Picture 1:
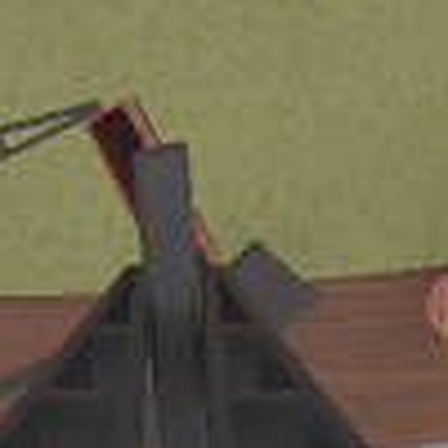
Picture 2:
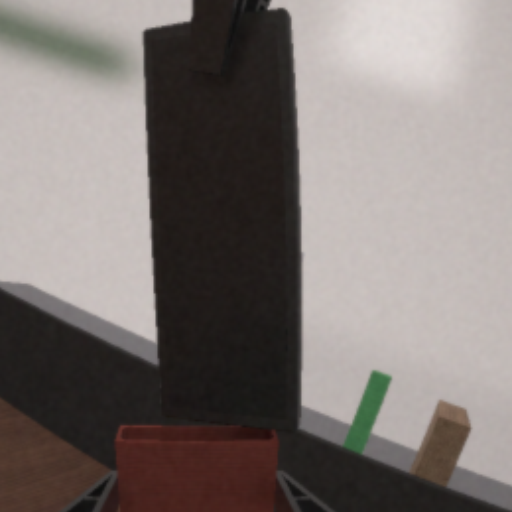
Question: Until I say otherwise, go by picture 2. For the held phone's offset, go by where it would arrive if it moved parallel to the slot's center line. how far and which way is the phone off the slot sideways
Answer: 11.1 mm right
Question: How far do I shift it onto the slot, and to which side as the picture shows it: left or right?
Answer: 11.1 mm to the left
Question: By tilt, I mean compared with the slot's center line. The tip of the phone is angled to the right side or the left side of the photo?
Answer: It is angled to the right side.
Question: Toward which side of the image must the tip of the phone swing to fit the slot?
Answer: Left
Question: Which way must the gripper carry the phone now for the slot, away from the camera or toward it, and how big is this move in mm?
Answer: Toward the camera, 3.2 mm.
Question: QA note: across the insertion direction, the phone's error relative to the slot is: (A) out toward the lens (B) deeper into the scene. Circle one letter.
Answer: B
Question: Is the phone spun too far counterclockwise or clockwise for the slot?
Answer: Clockwise
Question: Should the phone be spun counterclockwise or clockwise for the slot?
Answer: Counterclockwise
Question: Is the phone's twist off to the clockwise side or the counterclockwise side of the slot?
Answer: clockwise
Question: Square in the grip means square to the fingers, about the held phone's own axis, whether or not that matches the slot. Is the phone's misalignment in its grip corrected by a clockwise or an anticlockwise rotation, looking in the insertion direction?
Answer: Clockwise
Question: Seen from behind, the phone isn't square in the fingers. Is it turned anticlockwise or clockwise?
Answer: anticlockwise
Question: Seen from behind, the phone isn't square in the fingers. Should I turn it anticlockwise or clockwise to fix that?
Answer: clockwise
